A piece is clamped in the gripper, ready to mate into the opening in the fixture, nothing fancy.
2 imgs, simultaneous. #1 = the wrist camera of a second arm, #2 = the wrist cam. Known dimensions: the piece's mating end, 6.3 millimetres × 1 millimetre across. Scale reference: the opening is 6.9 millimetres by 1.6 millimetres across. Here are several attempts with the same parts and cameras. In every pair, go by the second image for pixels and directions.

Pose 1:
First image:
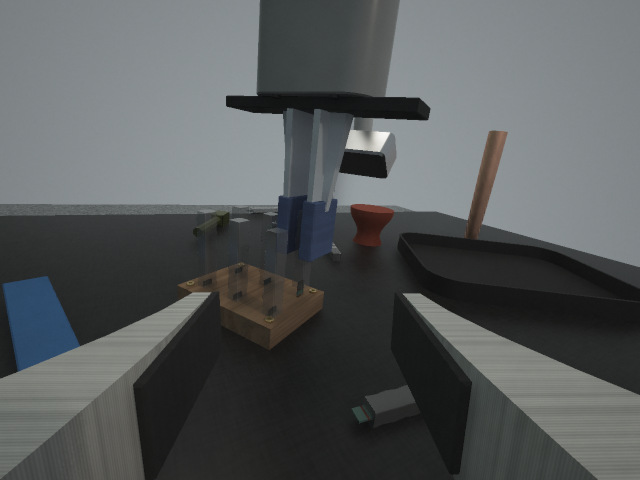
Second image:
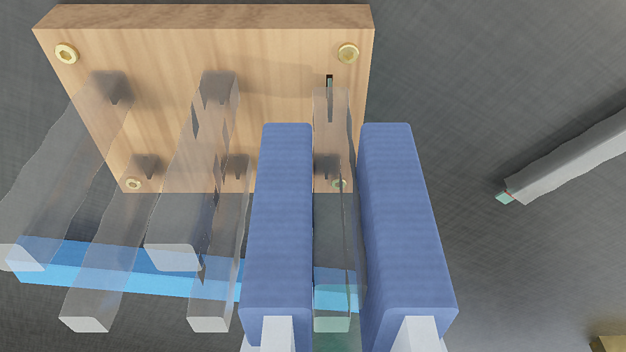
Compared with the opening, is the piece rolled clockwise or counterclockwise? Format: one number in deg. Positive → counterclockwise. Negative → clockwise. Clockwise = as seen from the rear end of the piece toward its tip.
0

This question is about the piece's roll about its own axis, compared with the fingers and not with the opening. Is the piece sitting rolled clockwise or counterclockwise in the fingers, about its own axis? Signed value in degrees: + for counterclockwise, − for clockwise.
0

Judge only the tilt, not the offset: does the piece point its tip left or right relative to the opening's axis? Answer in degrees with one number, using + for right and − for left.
0

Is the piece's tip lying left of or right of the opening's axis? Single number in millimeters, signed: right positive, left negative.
0.0

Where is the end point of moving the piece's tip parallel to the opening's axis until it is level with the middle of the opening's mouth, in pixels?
[329, 86]

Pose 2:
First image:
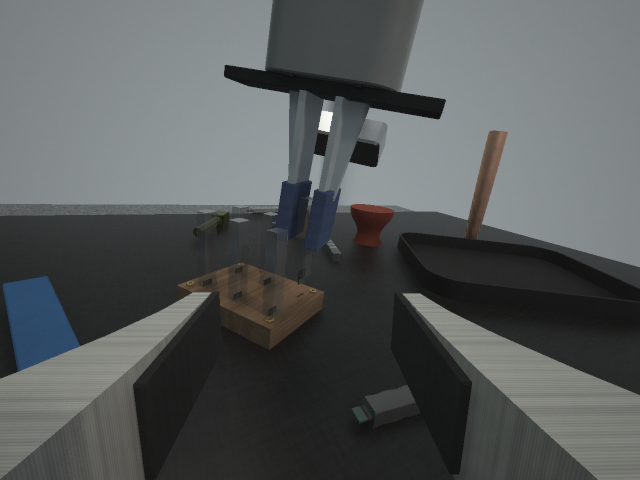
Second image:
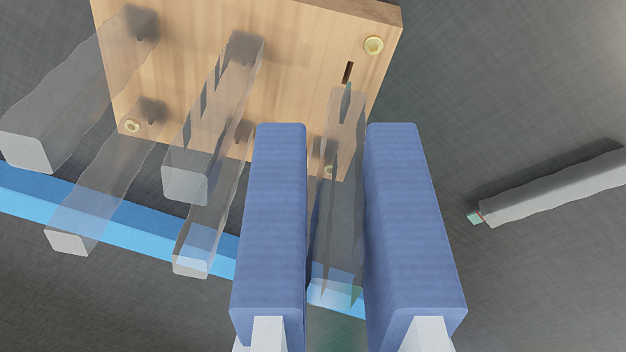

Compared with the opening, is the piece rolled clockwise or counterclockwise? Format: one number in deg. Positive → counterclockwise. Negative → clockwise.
0

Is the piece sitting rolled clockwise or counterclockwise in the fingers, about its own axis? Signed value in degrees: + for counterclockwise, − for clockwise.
-12

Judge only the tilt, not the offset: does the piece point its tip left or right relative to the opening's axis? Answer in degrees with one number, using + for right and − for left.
0

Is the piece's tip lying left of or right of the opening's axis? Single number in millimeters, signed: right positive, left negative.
0.0

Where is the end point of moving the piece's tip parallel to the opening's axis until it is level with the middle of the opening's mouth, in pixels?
[347, 73]
